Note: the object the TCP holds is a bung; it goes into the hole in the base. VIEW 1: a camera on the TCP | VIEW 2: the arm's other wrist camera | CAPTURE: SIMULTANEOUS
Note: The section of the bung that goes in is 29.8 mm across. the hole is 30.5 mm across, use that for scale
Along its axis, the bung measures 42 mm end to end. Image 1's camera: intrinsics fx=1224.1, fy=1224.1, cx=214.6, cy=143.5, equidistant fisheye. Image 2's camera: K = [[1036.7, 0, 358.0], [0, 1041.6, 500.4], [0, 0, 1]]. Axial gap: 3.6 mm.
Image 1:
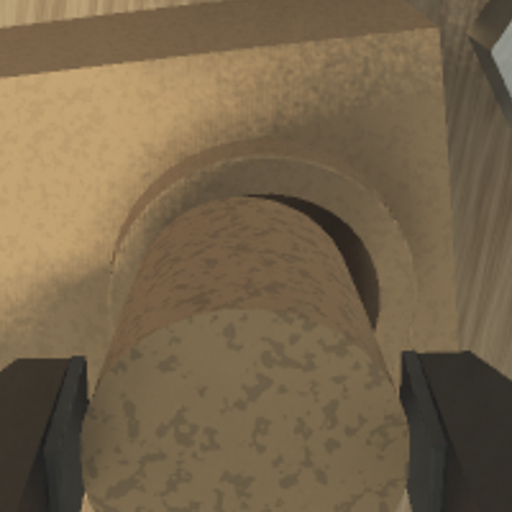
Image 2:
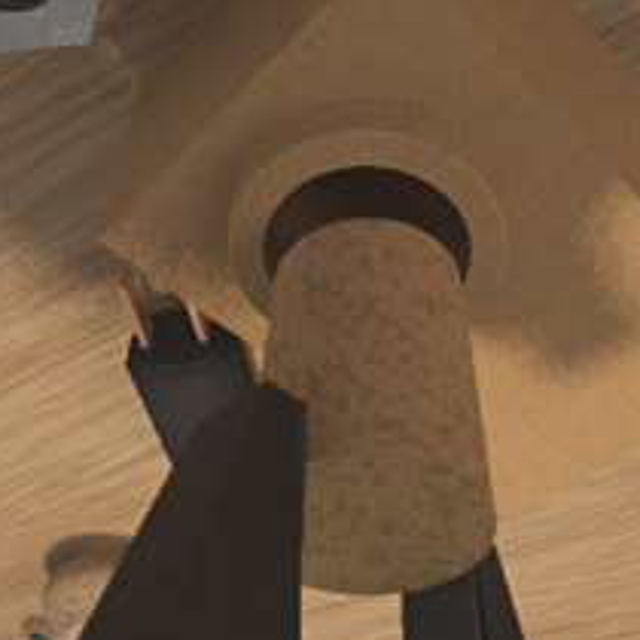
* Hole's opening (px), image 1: [264, 305]
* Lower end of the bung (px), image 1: [242, 300]
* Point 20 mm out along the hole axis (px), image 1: [276, 372]
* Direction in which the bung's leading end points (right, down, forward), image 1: [0.02, -0.25, 0.97]
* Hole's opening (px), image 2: [366, 256]
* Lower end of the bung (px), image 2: [367, 293]
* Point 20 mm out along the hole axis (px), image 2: [364, 353]
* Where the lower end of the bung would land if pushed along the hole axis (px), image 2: [367, 276]
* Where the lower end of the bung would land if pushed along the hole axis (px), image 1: [241, 290]
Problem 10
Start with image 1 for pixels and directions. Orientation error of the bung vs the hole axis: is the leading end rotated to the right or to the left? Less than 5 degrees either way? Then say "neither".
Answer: neither
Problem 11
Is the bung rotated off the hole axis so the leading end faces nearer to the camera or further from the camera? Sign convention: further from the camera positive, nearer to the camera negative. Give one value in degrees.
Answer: 1
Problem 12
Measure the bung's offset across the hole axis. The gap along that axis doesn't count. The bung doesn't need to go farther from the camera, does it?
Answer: Yes, it does.
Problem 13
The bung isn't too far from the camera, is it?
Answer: No, it isn't.
